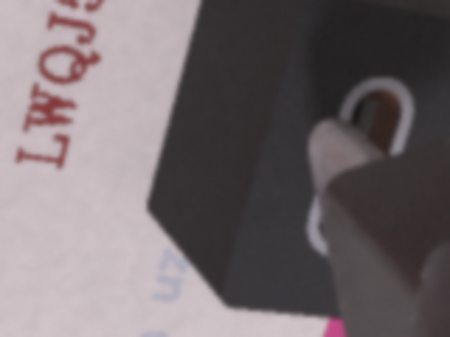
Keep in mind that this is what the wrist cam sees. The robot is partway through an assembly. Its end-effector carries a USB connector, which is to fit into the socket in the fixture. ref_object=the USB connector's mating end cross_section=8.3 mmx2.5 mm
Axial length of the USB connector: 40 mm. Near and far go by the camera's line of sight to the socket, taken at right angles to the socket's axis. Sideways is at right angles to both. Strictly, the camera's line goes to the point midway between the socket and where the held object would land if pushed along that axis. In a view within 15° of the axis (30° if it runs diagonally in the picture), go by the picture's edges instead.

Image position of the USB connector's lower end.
(339, 193)

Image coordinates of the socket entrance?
(359, 168)

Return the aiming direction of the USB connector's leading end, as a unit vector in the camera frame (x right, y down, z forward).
[-0.50, -0.54, 0.68]

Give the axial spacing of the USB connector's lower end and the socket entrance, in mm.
3.8 mm

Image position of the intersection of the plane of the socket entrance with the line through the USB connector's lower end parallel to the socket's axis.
(308, 162)

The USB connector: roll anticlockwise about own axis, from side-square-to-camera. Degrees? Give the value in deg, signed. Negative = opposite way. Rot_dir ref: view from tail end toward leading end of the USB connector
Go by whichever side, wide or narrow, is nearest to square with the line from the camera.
-30

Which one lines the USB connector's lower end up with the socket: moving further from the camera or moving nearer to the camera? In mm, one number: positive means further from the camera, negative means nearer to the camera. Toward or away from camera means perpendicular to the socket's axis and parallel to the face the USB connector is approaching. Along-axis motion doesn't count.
2.4

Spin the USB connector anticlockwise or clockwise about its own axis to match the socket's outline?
Clockwise

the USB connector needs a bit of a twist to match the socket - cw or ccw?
cw
